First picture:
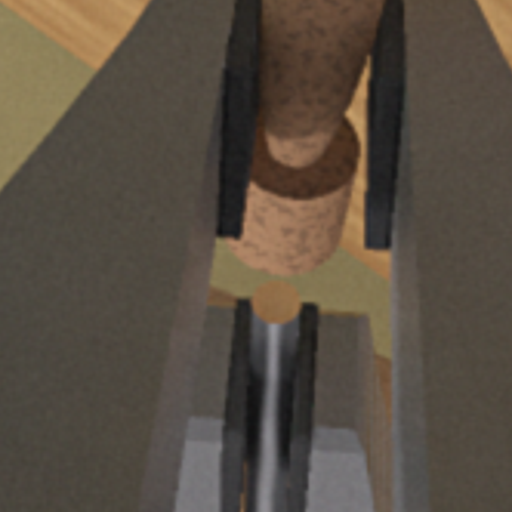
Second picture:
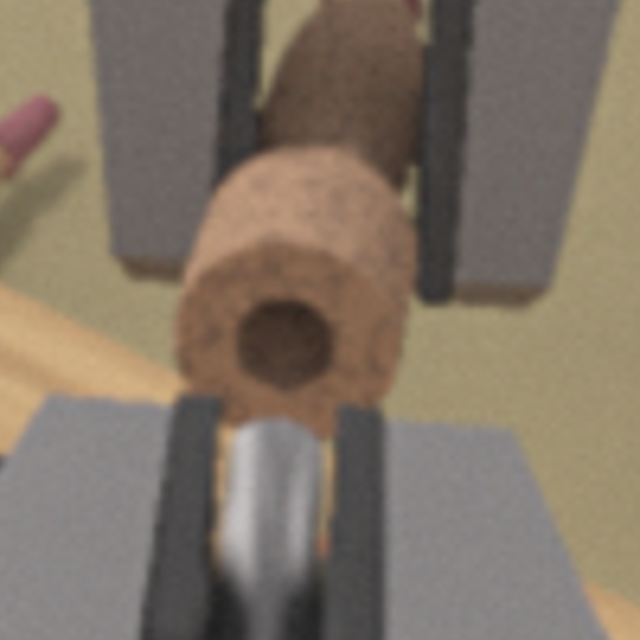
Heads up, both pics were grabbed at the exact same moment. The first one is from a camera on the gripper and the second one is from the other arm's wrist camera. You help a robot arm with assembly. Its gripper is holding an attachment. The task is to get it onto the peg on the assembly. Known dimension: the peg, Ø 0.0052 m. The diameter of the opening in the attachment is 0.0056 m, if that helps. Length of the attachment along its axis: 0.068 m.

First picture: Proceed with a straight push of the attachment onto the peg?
No. Tilt the attachment's rear end 5° to the left, pivoting on its leading end. Then push it straight on.
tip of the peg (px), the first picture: (276,301)
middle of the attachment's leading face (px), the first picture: (281,221)
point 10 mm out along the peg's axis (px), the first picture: (279,244)
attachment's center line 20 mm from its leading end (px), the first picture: (305,92)
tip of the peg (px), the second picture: (275,466)
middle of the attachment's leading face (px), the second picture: (285,344)
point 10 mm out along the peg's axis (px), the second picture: (281,375)
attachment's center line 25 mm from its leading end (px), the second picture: (330,165)
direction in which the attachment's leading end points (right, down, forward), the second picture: [-0.12, 0.33, -0.94]
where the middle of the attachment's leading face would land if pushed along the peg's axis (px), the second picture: (276,466)
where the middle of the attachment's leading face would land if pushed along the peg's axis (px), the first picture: (276,301)
